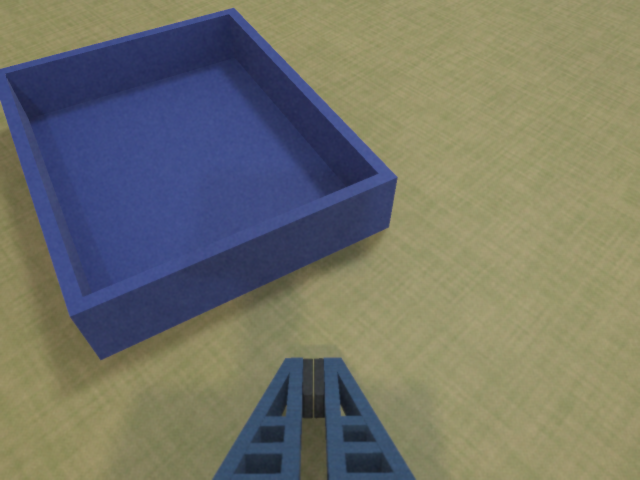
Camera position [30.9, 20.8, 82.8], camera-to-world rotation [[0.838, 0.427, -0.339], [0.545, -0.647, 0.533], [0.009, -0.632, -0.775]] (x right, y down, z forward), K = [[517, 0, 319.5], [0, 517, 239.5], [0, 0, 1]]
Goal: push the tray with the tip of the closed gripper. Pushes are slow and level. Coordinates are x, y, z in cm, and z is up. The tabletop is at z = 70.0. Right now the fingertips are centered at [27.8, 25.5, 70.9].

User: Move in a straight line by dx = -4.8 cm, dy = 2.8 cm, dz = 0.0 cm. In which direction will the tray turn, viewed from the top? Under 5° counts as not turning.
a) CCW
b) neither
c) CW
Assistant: b

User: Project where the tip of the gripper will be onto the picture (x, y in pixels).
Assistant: [234, 219]
